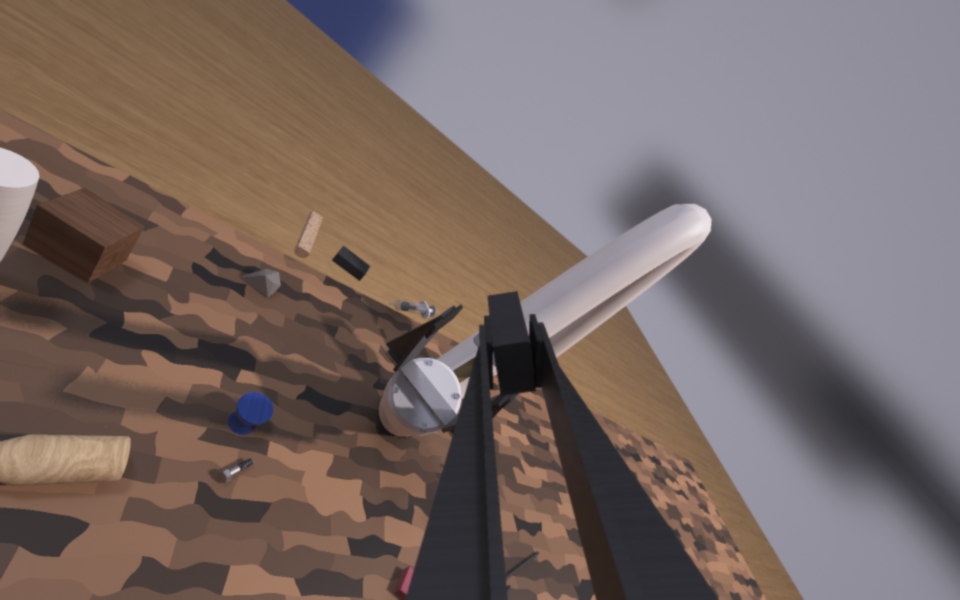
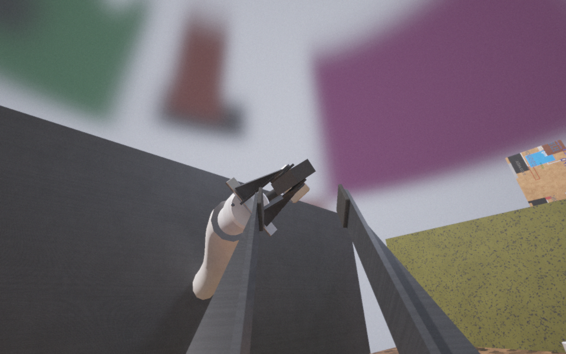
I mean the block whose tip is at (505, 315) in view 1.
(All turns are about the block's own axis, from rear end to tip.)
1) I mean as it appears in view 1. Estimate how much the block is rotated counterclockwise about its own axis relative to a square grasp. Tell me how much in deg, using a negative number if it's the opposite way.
7
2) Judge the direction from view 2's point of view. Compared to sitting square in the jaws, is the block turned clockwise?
Yes
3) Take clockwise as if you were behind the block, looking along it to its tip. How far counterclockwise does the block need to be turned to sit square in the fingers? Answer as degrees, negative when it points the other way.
-7
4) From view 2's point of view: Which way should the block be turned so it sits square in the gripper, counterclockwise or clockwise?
Counterclockwise
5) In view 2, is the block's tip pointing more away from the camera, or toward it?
Toward
